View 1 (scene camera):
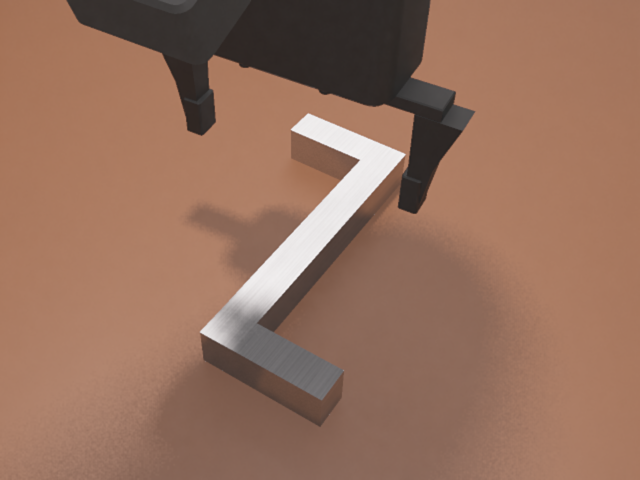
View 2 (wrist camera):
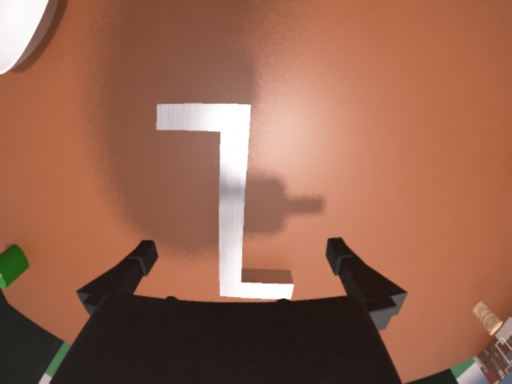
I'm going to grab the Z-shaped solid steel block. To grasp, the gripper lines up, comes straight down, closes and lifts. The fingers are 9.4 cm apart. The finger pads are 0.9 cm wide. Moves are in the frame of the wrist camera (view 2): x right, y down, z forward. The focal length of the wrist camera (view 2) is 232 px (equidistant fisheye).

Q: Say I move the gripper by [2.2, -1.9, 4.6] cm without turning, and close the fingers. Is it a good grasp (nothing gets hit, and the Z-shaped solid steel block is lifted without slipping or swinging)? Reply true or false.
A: true
